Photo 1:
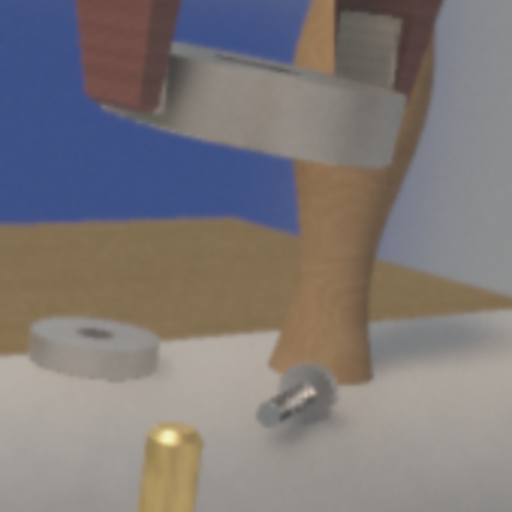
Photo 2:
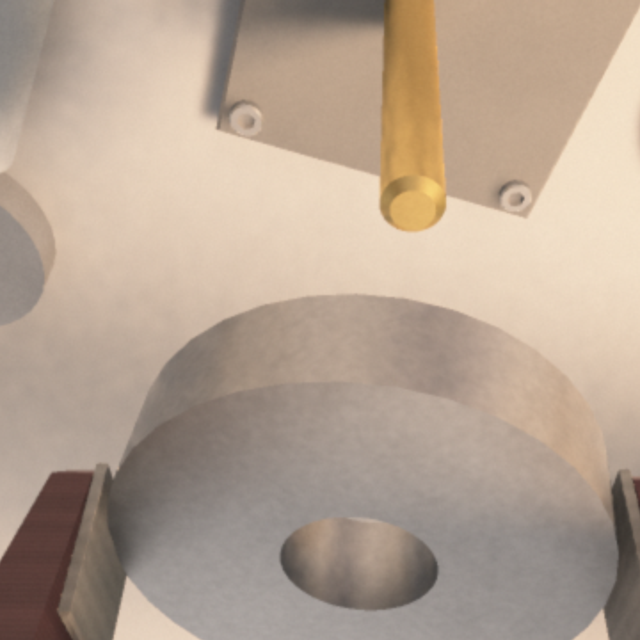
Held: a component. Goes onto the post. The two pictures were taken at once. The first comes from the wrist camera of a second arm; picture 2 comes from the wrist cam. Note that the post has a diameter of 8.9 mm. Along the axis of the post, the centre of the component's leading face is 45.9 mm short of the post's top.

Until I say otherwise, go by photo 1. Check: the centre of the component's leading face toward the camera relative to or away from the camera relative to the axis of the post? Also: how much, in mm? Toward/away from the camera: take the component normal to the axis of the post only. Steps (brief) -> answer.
Photo 1: leading end at x=243, y=134, post at x=176, y=427
Photo 2: leading end at x=370, y=477, post at x=412, y=210
Let g be the gap along the axis, d the offset away from photo 1's camera, and s the offset to the right in photo 1
s ≈ 4.5 mm
In photo 1 it looks 44.6 mm out along the axis: 0.96 g + 0.28 d = 44.6
In photo 2 it looks -4.5 mm across the axis (right is positive): -0.73 d - 0.69 s = -4.5
Solving: g = 45.9 mm, d = 1.9 mm
=> Away, 1.9 mm
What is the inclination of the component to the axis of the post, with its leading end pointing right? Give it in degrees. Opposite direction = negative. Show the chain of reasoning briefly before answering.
Leading end at x=243, y=134
10 mm back along its center line: x=258, y=67
If it were straight, that would be at x=252, y=66
The difference has a component of 6.2 px right
At about 6.79 px/mm, that's 6.2 / 6.79 = 0.9 mm
Its rear end leans asin(0.9 / 10) = 5° that way, so its leading end points left
=> -5
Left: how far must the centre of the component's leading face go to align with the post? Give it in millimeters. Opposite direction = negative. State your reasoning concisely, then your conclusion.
Leading end at x=243, y=134, post at x=176, y=427
Gap along the axis ≈ 45.9 mm
Pushed straight on, it lands at x=205, y=427
Its miss has a component of 29.1 px right
Scale that way ≈ 6.45 px/mm
Offset = 29.1 / 6.45 = 4.5 mm
=> 4.5
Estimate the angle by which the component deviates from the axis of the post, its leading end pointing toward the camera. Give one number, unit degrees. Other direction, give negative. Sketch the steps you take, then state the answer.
If it were straight, the component would be seen about 84° from end-on
It's seen about 85° from end-on
Its rear end leans 85 - 84 = 1° away from the camera, so its leading end points toward the camera
=> 1
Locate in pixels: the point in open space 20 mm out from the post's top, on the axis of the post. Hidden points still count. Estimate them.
x=191, y=301
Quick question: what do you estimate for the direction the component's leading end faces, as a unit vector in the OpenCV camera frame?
[-0.20, 0.95, 0.24]
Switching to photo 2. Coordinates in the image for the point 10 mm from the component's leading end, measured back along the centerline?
x=359, y=563
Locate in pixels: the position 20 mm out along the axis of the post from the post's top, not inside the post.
x=414, y=311
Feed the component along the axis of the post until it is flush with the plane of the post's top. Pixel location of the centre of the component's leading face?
x=377, y=199
